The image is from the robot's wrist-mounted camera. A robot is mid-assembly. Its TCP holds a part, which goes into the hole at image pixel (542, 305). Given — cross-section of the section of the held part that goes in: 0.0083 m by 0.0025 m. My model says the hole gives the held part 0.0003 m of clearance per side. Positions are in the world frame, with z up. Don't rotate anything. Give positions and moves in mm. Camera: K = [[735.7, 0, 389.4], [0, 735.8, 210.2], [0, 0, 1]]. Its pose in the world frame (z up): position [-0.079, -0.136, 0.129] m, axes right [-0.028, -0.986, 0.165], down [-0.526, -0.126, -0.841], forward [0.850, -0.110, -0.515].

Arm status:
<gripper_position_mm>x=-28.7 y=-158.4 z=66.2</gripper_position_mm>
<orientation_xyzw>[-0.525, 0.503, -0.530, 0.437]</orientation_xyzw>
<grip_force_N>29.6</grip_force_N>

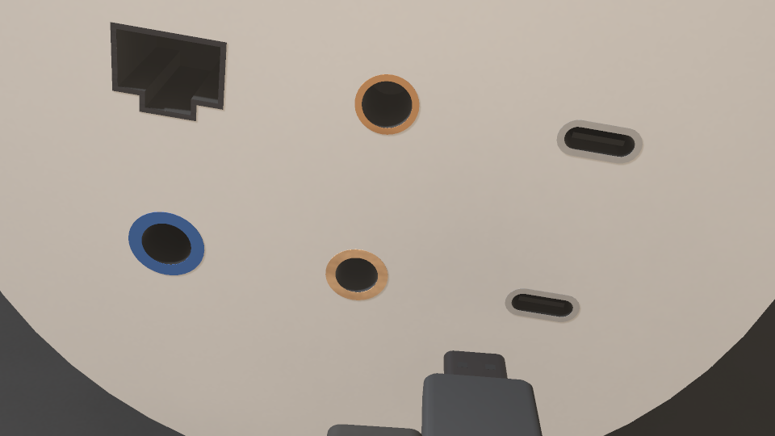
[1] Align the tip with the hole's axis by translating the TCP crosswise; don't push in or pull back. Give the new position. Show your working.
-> Now at x=-28.7 y=-158.4 z=66.2
Move by x=-0.7 y=-9.2 z=4.8
x: -28.7 - 0.7 = -29.4
y: -158.4 - 9.2 = -167.6
z: 66.2 + 4.8 = 71.0
Final answer: x=-29.4 y=-167.6 z=71.0
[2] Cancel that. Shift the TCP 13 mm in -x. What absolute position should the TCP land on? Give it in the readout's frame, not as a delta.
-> x=-41.7 y=-158.4 z=66.2
